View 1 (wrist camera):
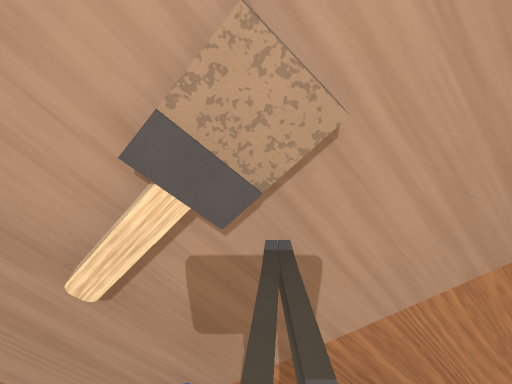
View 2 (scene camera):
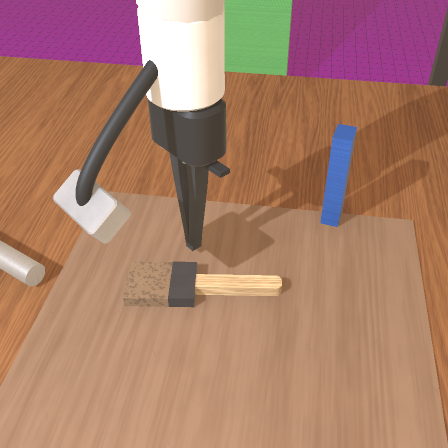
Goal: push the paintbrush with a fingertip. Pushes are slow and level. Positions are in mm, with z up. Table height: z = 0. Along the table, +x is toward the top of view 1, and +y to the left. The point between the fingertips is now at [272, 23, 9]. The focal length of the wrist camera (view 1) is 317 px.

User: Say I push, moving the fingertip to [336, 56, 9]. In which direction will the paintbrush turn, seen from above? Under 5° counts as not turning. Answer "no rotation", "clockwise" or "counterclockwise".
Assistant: counterclockwise

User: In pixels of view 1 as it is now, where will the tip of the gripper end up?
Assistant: [194, 121]

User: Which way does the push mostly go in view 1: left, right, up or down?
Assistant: up

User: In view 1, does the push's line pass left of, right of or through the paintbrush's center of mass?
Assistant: Right of it

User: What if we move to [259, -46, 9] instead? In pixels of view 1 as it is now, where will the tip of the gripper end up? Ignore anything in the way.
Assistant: [413, 269]
